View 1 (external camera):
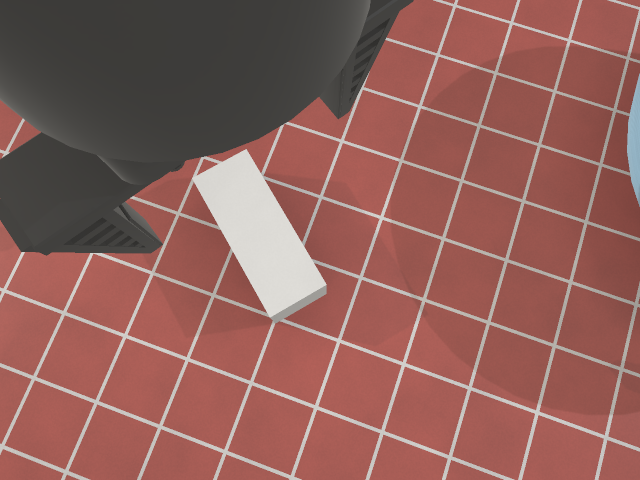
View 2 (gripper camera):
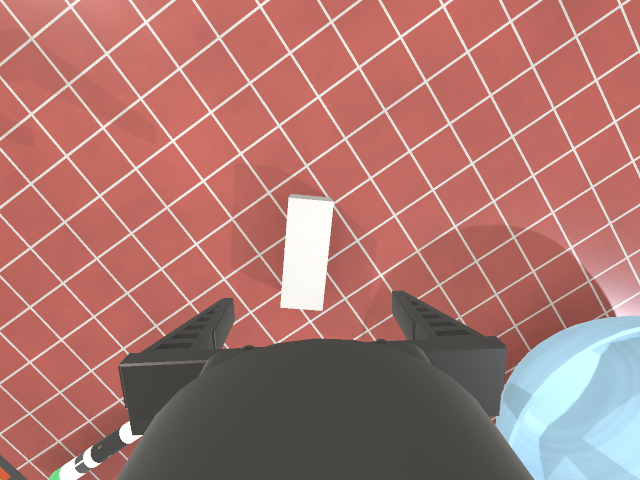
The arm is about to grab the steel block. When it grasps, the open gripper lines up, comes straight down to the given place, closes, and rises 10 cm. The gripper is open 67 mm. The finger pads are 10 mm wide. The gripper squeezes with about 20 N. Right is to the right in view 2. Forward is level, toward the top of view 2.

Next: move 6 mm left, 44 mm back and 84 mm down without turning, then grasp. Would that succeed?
No

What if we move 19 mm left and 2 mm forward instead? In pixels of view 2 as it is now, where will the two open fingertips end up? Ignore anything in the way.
[188, 306] and [347, 299]

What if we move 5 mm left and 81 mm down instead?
[253, 258] and [355, 254]

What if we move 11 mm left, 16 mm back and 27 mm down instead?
[226, 316] and [356, 310]

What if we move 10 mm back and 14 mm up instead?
[227, 347] and [398, 339]

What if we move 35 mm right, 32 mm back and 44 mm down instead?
[314, 329] and [430, 323]

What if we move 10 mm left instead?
[209, 309] and [367, 302]

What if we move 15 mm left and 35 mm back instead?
[203, 384] and [354, 376]

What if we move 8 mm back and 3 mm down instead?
[236, 324] and [389, 317]
